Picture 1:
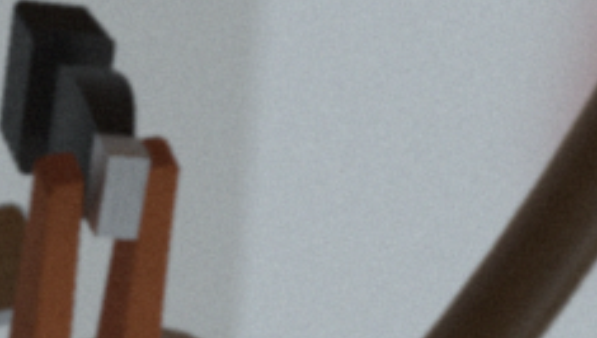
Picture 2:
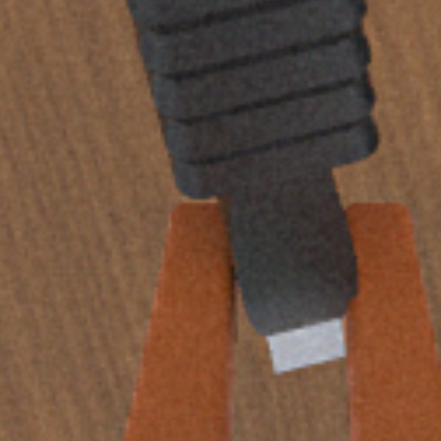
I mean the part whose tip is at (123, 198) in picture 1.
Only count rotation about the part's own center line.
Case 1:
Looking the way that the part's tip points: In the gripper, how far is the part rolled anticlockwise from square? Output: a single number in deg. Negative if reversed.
13.1
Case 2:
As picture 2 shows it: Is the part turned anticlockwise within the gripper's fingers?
yes
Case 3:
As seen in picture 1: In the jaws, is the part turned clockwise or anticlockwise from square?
clockwise
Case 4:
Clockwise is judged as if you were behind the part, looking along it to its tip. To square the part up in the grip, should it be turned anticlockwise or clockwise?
clockwise
